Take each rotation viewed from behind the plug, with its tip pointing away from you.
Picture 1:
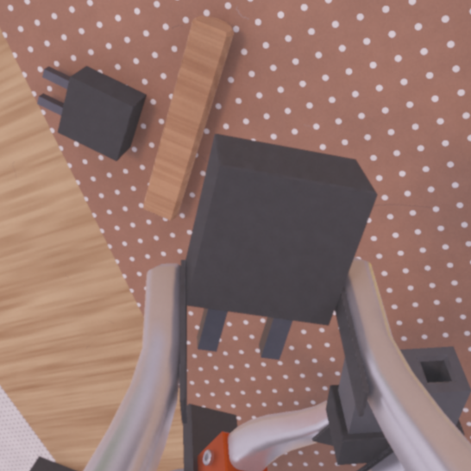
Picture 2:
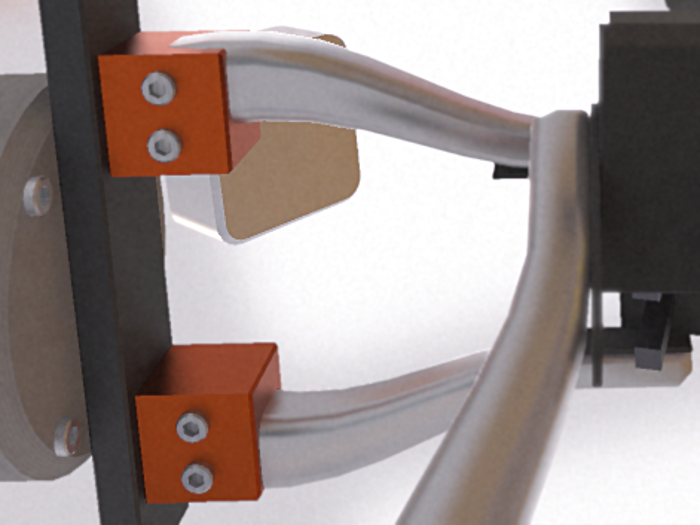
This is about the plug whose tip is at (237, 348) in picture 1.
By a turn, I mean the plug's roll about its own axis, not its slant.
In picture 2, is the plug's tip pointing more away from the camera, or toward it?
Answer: toward
